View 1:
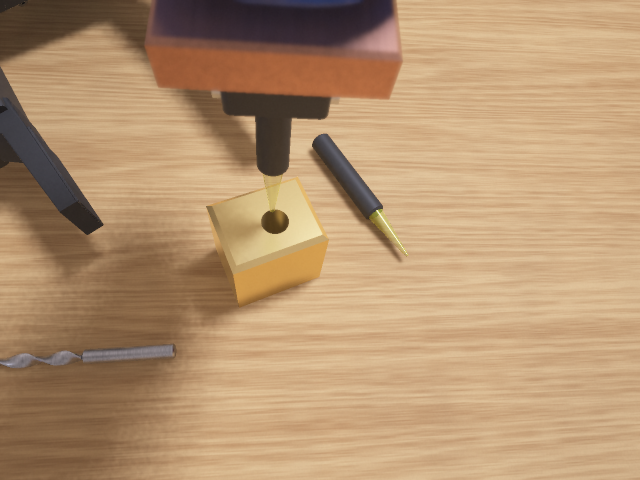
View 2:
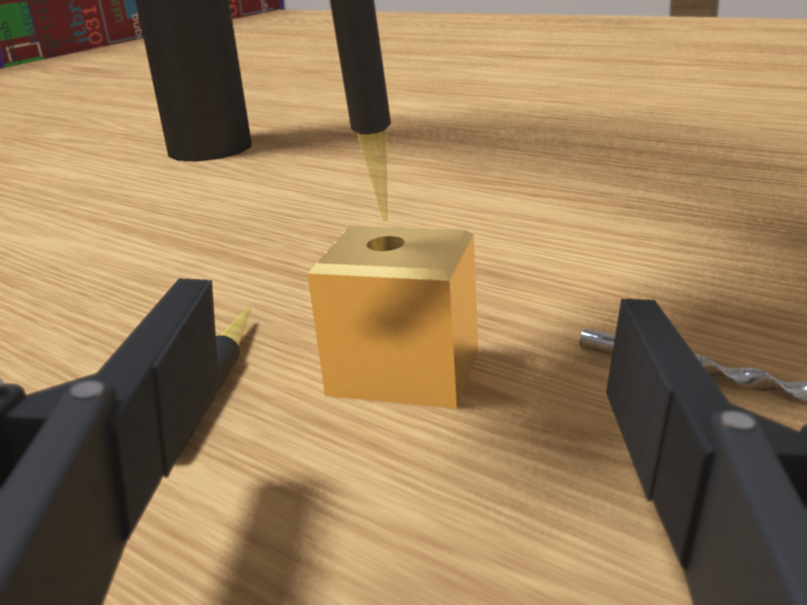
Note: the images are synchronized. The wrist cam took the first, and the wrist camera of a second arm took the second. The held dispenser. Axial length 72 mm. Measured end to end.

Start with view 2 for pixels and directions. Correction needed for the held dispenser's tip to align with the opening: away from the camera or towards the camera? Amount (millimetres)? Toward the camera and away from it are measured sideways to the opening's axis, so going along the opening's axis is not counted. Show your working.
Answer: View 2: bottom at (385, 220), opening at (385, 243)
View 1: bottom at (272, 210), opening at (275, 221)
Let g be the gap along the axis, d the offset away from view 2's camera, and s the offset to the right in view 2
s ≈ 0.4 mm
In view 2 it looks 5.9 mm out along the axis: 0.92 g + 0.38 d = 5.9
In view 1 it looks 3.8 mm out along the axis: 0.48 g - 0.65 d - 0.59 s = 3.8
Solving: g = 6.9 mm, d = -1.1 mm
So: Away, 1.1 mm
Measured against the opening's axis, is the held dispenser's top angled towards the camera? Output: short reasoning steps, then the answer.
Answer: Bottom at (385, 220)
50 mm back along its center line: (354, 17)
If it were straight, that would be at (366, 14)
The difference has a component of 1.7 px towards the camera
At about 0.58 px/mm, that's 1.7 / 0.58 = 2.9 mm
Its top leans asin(2.9 / 50) = 3° that way, so its bottom points away from the camera
So: Yes
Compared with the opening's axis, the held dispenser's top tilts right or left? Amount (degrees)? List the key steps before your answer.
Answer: Bottom at (385, 220)
50 mm back along its center line: (354, 17)
If it were straight, that would be at (366, 14)
The difference has a component of 12.1 px left
At about 4.44 px/mm, that's 12.1 / 4.44 = 2.7 mm
Its top leans asin(2.7 / 50) = 3° that way, so its bottom points right
So: Left, 3 deg
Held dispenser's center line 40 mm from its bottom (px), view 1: (273, 128)
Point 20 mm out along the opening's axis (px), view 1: (275, 192)
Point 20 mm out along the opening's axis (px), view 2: (378, 169)
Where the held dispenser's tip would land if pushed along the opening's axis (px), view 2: (387, 245)
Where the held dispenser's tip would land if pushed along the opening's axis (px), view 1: (272, 220)
